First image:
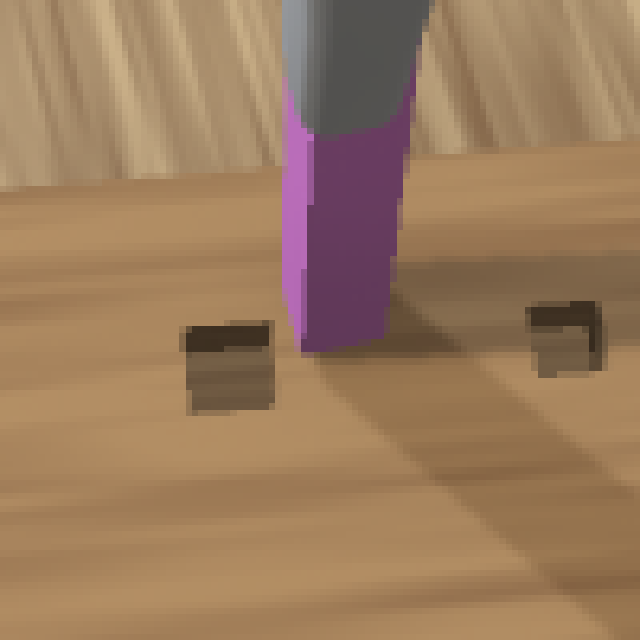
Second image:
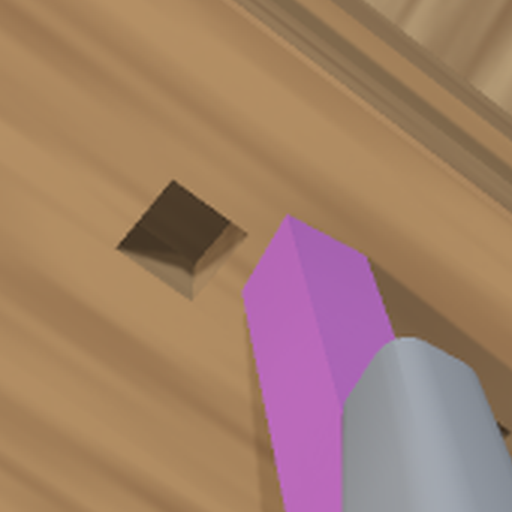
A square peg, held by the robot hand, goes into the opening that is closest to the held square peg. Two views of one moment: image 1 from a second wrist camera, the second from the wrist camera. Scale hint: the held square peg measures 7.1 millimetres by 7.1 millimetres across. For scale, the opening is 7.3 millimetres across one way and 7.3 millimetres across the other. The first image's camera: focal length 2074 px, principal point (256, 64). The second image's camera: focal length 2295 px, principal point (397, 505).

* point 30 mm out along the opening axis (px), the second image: (162, 433)
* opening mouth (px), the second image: (182, 241)
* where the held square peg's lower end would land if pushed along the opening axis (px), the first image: (331, 312)
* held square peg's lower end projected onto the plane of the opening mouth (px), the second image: (303, 269)
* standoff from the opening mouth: 0.7 mm
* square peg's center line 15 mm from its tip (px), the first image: (338, 219)
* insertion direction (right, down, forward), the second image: [-0.04, -0.52, 0.85]
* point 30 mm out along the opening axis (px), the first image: (232, 235)
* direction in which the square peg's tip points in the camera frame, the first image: [0.00, 0.56, 0.83]
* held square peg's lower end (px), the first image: (332, 309)

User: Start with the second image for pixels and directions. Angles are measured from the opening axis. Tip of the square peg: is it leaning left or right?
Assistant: Left.

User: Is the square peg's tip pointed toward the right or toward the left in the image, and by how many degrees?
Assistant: Toward the left, 5°

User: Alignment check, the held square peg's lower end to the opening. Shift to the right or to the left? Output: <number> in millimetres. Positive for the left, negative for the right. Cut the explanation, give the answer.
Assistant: 9.5

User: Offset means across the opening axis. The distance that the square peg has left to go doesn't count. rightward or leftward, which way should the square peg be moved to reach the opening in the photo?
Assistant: leftward

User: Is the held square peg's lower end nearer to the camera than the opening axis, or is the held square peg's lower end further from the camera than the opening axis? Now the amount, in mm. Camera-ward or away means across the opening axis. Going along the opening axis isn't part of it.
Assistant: 1.8 mm further
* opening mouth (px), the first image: (230, 367)

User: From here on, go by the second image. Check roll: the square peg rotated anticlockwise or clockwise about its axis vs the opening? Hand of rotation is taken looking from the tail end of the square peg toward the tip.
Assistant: anticlockwise

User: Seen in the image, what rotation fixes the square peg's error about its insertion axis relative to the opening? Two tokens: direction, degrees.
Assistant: clockwise 8
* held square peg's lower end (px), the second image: (303, 273)

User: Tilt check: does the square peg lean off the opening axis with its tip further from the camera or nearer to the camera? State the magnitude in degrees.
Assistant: 7° further
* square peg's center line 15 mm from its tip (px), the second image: (323, 342)

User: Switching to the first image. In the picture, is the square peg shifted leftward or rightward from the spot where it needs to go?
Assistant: It's shifted rightward.

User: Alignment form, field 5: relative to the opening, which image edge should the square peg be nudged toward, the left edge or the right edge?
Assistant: Left edge
